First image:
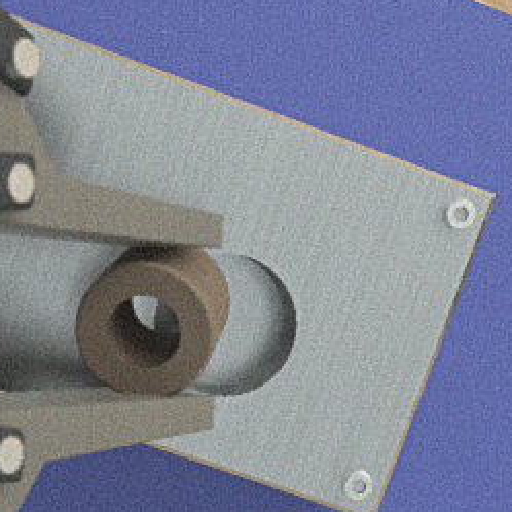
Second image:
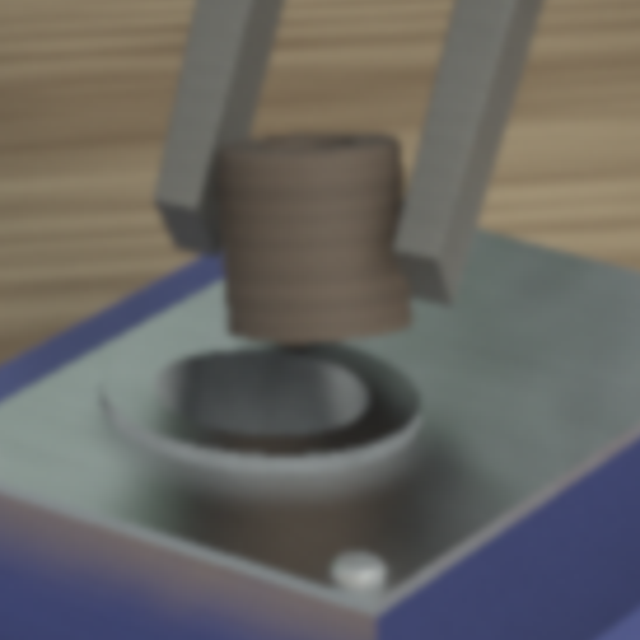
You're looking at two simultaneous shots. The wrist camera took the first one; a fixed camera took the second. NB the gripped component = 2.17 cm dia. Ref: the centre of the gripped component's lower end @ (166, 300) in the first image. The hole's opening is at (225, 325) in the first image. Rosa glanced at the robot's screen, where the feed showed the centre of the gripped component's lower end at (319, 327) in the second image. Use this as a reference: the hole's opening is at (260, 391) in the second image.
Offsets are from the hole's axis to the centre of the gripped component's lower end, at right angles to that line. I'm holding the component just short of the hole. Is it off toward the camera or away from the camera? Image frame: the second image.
It's off away from the camera.
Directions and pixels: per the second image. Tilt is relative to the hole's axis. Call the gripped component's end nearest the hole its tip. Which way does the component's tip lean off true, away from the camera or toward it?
Toward
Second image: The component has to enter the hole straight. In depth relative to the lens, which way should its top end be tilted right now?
Toward the lens
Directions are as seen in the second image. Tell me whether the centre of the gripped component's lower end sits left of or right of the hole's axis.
Right
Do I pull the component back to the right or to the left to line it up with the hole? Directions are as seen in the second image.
left
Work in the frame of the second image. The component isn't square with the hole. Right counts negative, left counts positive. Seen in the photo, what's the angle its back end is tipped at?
7°
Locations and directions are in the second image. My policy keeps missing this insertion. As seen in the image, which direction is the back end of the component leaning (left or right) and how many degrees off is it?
Left, 7 degrees
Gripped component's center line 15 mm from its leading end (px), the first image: (151, 321)
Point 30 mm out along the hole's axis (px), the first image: (247, 342)
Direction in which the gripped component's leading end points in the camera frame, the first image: [0.16, -0.26, 0.95]
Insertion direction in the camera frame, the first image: [-0.06, -0.11, 0.99]
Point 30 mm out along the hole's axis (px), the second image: (273, 150)
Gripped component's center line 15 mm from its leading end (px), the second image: (311, 201)
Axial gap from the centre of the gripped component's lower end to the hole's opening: 4 mm
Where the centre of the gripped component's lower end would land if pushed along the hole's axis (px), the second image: (317, 362)
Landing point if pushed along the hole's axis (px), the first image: (164, 298)
